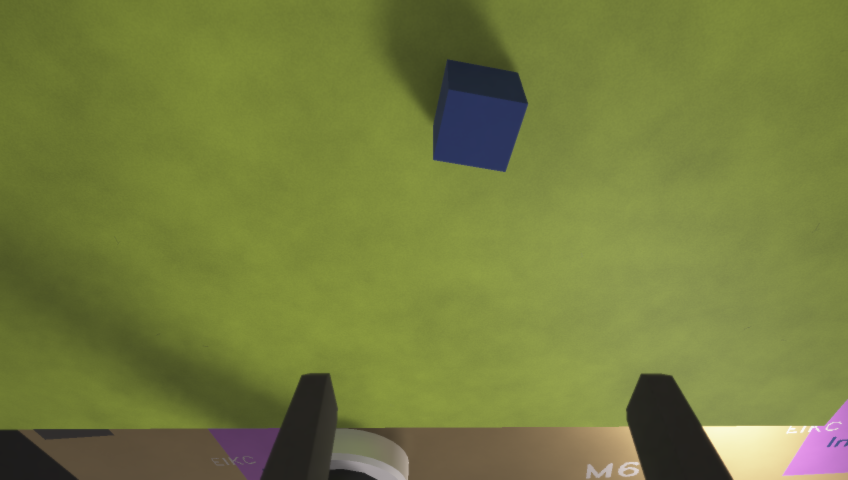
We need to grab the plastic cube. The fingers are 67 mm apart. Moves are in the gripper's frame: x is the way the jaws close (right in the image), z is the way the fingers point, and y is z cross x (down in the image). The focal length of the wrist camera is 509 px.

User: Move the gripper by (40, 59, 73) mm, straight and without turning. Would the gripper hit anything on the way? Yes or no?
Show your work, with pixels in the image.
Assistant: Path of the gripper's tip: (482, 391) to (561, 319)
Height above the table: 114 mm to 41 mm
Nothing is in the way.
Answer: No

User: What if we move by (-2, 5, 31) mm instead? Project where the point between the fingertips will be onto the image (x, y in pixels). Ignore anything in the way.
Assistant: (465, 304)

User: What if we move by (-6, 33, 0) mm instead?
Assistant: (453, 462)

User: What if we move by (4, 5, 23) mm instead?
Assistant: (492, 329)

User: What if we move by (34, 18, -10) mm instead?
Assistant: (631, 475)

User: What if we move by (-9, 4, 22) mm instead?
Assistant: (441, 327)
